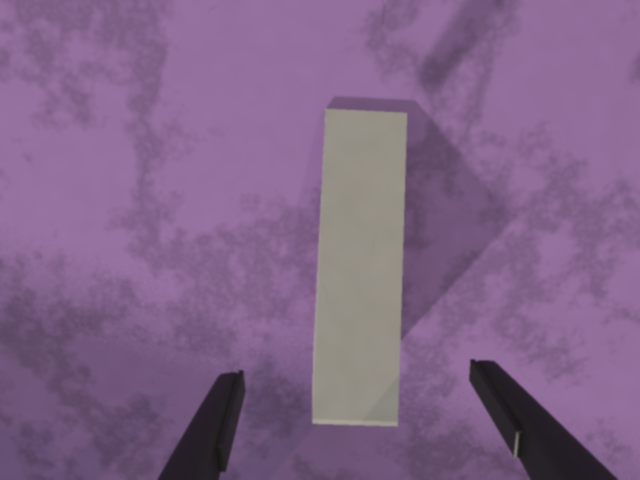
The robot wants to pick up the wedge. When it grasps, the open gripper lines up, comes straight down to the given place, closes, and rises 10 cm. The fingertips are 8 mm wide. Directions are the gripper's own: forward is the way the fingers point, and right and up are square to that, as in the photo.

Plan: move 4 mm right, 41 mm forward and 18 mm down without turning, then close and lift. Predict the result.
It's held firmly, and lifts cleanly.

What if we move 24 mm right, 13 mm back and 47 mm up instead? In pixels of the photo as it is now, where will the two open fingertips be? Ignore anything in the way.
[312, 252] and [587, 239]

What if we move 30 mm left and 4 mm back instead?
[149, 391] and [379, 380]

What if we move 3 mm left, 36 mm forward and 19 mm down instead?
[255, 369] and [429, 360]
